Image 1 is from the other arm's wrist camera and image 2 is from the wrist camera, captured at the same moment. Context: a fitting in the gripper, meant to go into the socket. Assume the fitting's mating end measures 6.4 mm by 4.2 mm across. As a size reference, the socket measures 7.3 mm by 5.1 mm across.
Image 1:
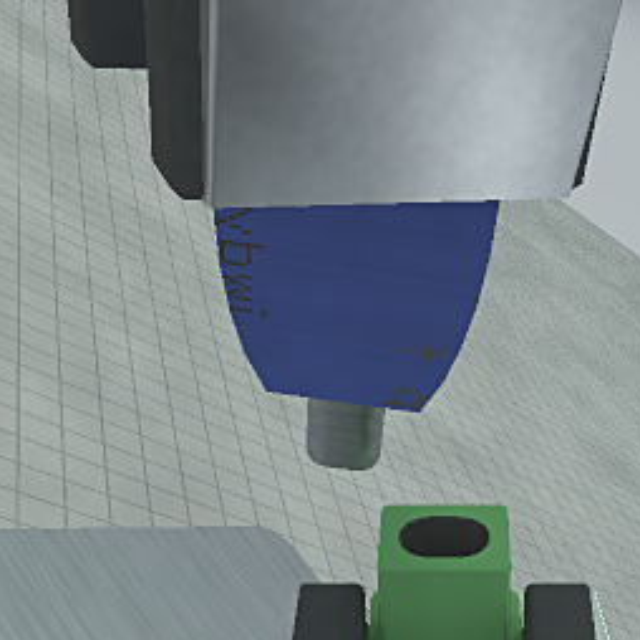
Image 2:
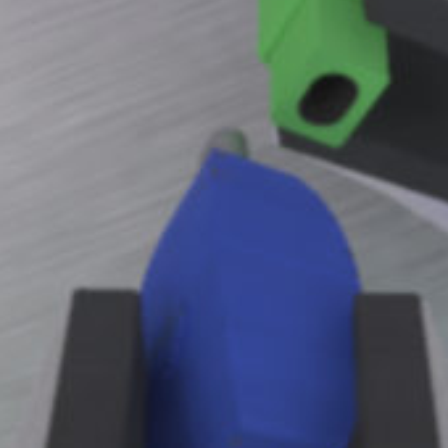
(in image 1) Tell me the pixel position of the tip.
(342, 454)

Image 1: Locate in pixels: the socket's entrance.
(444, 536)

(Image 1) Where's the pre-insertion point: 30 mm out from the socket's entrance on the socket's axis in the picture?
(441, 164)

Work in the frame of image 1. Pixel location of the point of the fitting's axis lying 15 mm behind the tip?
(355, 297)

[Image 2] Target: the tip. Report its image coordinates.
(223, 150)

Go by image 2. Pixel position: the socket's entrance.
(327, 100)

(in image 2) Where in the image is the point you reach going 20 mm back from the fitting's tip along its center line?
(237, 287)

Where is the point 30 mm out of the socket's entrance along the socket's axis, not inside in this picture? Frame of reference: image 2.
(334, 337)

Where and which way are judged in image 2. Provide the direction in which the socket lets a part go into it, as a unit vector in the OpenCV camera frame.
[0.01, -0.82, 0.58]

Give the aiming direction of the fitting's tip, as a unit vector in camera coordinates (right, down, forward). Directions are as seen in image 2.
[-0.10, -0.75, 0.65]

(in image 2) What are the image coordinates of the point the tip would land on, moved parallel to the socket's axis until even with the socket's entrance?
(224, 131)

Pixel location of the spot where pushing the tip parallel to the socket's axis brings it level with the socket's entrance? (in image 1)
(345, 480)

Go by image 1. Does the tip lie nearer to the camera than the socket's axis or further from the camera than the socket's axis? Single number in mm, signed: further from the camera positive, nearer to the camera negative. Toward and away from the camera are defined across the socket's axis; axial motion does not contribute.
8

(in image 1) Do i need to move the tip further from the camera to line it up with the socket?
no

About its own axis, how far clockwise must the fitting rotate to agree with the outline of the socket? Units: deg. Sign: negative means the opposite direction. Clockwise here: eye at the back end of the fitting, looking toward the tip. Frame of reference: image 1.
-2

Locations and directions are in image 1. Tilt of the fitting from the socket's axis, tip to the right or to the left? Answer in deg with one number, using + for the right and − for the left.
-8

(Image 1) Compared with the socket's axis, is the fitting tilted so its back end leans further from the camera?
no

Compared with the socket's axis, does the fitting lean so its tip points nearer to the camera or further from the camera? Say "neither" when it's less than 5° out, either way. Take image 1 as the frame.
neither

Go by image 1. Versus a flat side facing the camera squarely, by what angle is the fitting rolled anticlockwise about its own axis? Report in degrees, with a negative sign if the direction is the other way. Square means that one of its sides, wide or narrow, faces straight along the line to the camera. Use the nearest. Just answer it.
-3

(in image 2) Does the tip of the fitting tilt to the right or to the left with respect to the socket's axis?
left

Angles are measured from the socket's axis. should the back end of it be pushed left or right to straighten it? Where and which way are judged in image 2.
left

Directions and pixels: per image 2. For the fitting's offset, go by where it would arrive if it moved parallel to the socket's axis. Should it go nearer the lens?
Yes

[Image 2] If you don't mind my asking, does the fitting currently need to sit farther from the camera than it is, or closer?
closer
